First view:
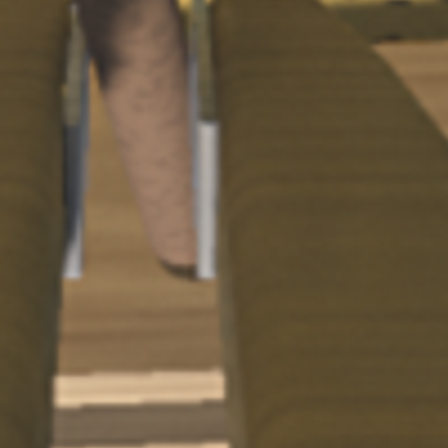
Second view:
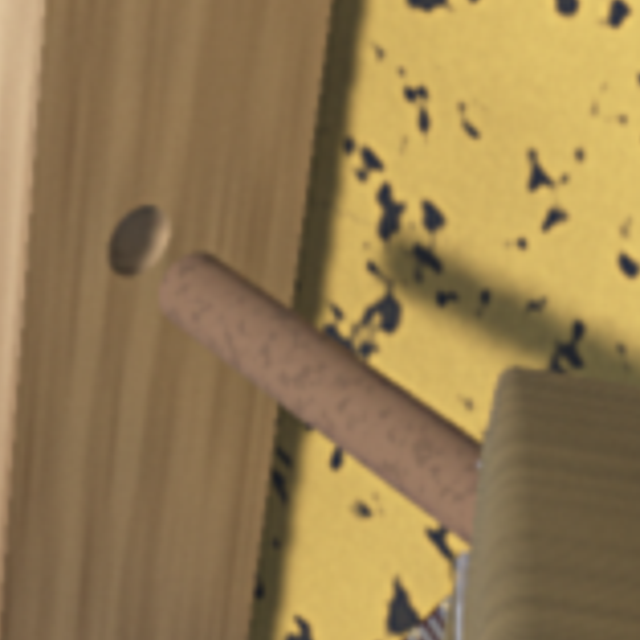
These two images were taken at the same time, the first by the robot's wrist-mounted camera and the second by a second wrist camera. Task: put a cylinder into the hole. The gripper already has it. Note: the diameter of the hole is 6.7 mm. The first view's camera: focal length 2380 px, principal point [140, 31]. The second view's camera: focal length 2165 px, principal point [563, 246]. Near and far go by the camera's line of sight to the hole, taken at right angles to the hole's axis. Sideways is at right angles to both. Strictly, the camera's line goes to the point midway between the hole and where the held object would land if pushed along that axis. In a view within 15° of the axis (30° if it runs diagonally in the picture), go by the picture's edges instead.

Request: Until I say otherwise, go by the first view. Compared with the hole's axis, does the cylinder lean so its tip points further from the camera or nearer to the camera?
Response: further

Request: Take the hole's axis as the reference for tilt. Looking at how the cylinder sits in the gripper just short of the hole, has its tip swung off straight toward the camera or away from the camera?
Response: Its tip has swung 10° away from the camera.

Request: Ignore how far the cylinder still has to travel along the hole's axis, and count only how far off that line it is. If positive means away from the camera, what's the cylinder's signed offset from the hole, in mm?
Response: -2.9 mm

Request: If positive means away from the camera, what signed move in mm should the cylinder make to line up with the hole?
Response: +2.9 mm

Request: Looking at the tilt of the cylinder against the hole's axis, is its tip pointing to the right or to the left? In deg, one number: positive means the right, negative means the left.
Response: 4

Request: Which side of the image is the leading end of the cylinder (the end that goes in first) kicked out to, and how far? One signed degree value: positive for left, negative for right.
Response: -4°

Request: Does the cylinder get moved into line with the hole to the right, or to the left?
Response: right

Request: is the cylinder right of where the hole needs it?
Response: no
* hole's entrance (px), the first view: [192, 246]
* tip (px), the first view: [184, 228]
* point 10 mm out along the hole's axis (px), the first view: [194, 199]
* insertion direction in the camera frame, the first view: [0.00, 0.48, 0.88]
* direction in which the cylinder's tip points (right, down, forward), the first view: [0.08, 0.32, 0.95]
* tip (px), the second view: [193, 288]
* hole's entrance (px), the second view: [138, 241]
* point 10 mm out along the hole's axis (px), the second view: [215, 289]
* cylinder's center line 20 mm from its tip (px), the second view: [329, 387]
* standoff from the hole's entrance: 10.3 mm
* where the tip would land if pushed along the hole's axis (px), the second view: [113, 237]
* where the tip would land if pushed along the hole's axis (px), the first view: [182, 275]
